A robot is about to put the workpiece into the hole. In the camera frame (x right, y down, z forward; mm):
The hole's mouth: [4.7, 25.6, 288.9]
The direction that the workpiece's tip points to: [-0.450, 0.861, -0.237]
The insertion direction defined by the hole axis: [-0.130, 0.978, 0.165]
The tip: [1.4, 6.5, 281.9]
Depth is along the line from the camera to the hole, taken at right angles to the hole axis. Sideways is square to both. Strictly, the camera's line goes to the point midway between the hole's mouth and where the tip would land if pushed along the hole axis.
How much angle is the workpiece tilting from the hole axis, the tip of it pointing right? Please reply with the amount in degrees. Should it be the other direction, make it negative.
-19
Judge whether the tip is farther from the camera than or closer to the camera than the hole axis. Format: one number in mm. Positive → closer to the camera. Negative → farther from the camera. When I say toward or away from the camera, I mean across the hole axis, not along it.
4.0
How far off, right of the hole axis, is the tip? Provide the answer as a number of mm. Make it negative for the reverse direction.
-5.8
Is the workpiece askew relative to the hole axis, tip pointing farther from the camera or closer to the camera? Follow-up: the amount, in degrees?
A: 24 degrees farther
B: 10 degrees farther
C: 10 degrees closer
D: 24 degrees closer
D
